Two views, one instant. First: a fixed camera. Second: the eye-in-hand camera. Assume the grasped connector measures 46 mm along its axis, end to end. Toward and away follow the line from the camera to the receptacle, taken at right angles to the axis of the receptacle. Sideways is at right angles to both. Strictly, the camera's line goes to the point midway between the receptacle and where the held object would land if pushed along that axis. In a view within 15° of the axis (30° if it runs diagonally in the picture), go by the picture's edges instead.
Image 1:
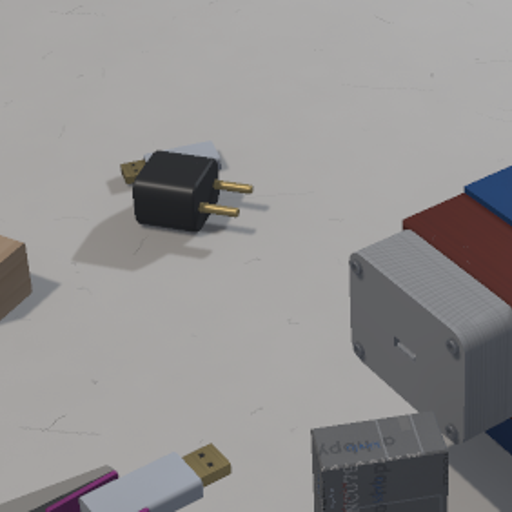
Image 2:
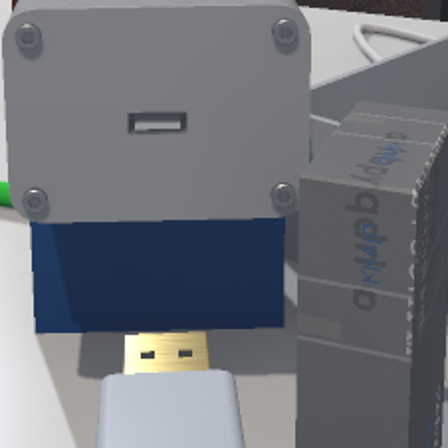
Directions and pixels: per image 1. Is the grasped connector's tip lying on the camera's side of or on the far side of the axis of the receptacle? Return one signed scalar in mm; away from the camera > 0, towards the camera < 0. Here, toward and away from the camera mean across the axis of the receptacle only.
5.3

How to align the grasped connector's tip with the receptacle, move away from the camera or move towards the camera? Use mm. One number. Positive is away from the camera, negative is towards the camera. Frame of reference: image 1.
-5.3

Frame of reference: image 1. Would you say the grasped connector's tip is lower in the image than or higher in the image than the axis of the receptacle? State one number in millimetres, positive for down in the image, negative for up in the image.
5.1

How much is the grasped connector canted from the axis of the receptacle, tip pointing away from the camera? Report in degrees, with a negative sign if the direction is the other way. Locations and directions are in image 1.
0.0

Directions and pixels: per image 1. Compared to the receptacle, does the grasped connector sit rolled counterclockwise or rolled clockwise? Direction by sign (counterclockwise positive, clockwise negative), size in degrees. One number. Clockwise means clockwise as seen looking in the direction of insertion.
1.1
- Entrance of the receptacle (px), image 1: (404, 350)
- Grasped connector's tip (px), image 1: (221, 457)
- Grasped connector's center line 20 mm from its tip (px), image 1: (167, 484)
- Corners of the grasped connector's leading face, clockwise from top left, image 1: (211, 442), (231, 462), (232, 473), (212, 452)
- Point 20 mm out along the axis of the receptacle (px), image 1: (356, 374)
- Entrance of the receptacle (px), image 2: (157, 123)
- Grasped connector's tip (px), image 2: (165, 346)
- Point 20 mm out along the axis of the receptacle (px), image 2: (159, 159)
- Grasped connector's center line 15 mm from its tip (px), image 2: (168, 409)
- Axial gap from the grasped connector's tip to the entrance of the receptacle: 73.0 mm
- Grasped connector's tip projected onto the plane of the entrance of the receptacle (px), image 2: (158, 156)
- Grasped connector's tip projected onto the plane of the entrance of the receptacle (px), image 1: (404, 367)
